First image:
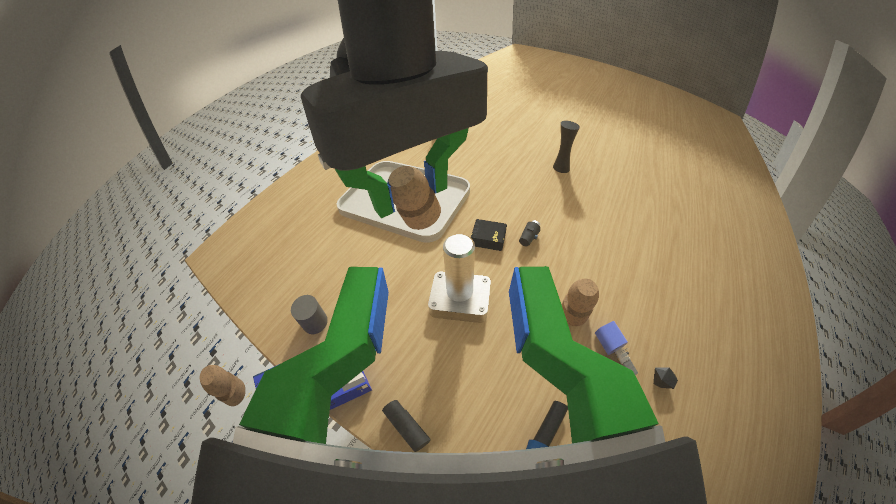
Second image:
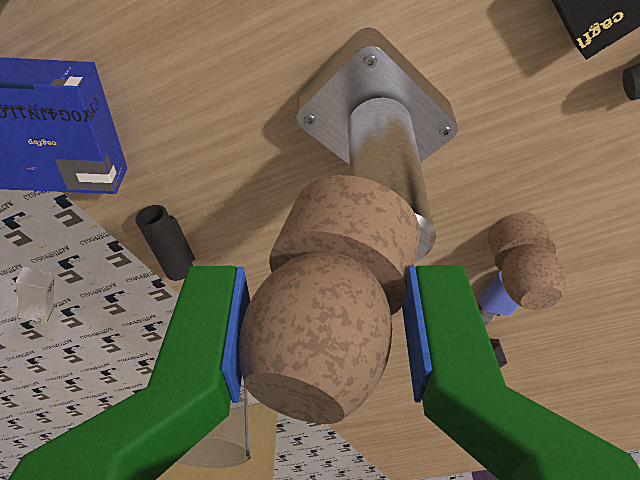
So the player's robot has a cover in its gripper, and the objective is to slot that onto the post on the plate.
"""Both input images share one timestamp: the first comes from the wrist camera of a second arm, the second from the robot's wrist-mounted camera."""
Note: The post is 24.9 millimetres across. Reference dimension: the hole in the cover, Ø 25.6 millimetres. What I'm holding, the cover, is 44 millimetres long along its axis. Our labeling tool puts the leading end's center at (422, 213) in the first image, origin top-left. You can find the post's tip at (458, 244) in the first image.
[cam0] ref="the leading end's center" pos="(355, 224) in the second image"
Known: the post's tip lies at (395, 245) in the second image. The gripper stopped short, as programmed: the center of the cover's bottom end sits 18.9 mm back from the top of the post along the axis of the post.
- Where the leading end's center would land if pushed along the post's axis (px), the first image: (424, 230)
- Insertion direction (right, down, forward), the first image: [0.04, 0.65, 0.76]
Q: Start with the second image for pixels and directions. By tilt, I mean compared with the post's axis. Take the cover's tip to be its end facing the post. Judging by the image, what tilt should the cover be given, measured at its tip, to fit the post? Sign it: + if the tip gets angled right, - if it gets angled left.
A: -17°
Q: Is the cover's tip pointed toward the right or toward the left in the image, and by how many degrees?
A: Toward the right, 17°
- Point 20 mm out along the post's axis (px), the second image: (402, 299)
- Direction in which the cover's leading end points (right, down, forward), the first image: [0.26, 0.47, 0.84]
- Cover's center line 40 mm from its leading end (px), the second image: (300, 380)
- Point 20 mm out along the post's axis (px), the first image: (458, 225)
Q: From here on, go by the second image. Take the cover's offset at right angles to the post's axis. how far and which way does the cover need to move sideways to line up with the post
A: 9.7 mm right
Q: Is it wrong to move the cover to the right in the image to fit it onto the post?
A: No
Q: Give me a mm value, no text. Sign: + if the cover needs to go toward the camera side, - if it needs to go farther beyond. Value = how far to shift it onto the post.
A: -29.9
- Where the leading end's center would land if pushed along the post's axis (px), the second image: (352, 172)
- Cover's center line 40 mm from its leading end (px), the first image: (403, 179)
